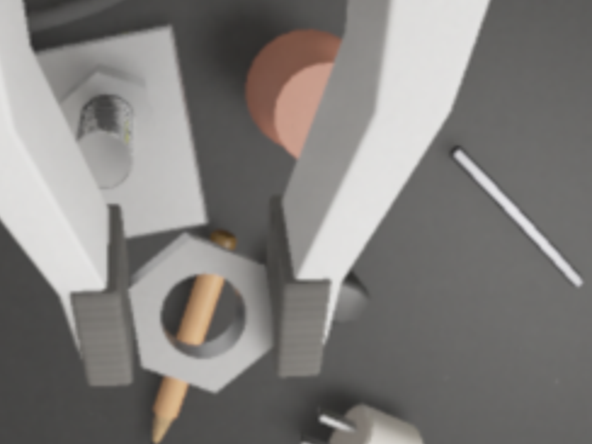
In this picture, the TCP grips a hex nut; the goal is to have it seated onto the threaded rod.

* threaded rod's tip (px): [101, 161]

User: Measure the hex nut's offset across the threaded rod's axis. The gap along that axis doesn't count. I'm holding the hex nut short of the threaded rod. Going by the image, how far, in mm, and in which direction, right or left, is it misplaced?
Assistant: 20.7 mm, right

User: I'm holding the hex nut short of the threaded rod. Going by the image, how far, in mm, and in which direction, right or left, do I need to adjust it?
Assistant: 20.7 mm, left

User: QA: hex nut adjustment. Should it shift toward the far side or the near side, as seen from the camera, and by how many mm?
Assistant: Near side, 14.2 mm

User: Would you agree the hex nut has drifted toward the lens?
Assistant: No
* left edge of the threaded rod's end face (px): [72, 161]

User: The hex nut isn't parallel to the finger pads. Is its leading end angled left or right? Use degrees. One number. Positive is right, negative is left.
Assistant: -4
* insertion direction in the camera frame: [-0.03, -0.49, 0.87]
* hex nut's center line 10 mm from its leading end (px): [201, 313]
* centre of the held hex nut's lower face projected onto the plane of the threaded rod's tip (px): [184, 213]
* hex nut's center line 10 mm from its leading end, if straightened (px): [200, 328]
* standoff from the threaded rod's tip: 5.18 cm

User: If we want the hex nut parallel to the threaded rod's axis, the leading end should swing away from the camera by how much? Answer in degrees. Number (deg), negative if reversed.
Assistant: -17
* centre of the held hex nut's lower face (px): [197, 304]
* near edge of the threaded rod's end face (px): [100, 133]
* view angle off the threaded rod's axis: 17°
